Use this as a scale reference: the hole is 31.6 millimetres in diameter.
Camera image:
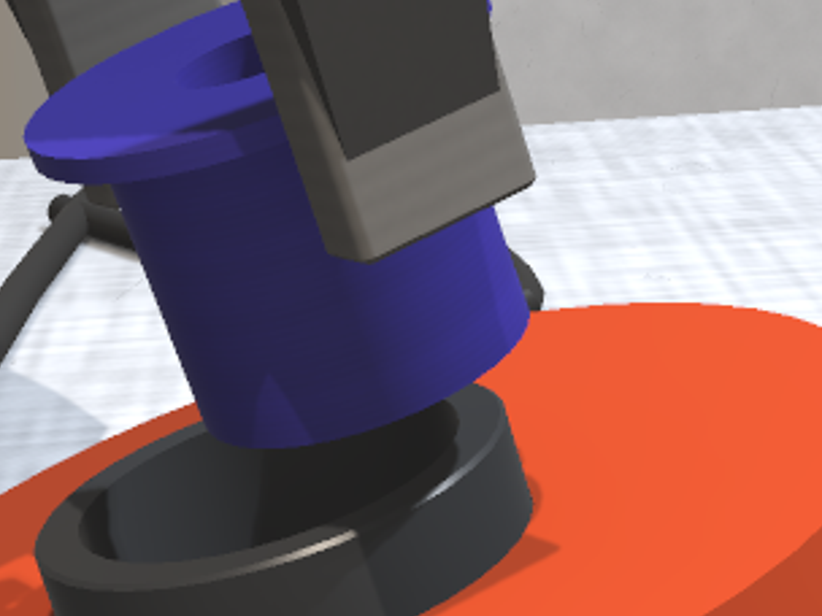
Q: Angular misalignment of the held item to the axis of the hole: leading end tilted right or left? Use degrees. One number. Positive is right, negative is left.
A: 3

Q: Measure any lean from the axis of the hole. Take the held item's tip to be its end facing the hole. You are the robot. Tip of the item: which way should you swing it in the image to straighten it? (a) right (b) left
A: b

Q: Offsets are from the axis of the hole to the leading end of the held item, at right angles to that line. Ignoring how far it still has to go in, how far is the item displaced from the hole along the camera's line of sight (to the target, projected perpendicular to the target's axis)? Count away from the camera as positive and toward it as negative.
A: -7 mm

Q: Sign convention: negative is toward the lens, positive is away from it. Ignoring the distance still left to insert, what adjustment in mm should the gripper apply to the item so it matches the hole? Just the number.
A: 7

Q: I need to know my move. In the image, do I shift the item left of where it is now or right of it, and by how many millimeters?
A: Left of it, 10 mm

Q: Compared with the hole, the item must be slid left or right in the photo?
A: Left

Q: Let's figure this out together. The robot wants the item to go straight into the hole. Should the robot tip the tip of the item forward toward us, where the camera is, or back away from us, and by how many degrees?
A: Forward toward us, 4 degrees.
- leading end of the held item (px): [365, 362]
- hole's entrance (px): [268, 472]
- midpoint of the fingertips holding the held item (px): [296, 195]
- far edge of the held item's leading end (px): [344, 308]
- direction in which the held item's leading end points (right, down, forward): [0.30, 0.88, 0.36]
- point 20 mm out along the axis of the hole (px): [193, 239]
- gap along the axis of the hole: 8 mm
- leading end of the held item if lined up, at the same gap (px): [237, 374]
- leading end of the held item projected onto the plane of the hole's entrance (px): [396, 462]
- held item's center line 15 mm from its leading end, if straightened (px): [309, 180]
